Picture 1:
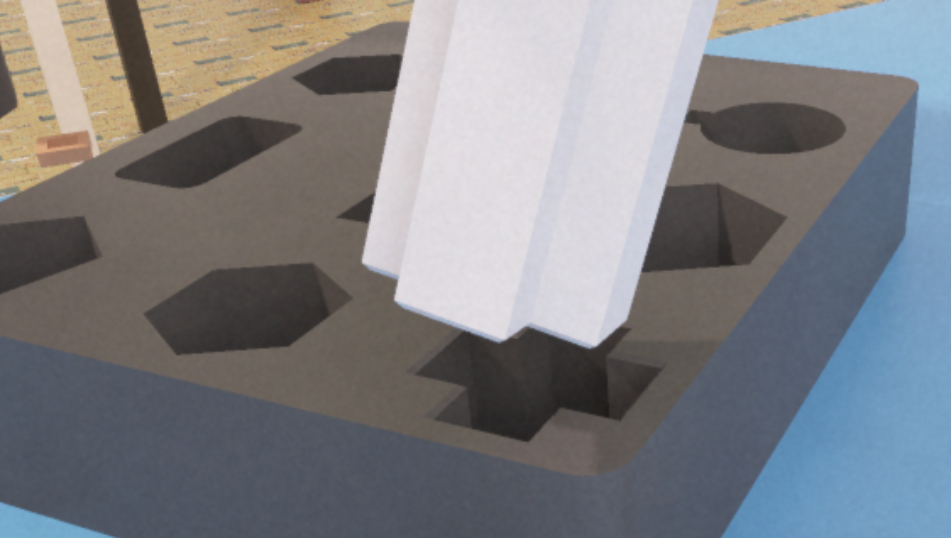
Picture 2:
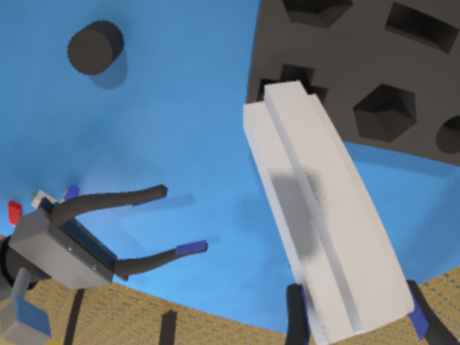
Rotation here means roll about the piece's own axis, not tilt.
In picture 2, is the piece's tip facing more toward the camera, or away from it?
away
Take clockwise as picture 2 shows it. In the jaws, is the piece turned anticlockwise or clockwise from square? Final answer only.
clockwise
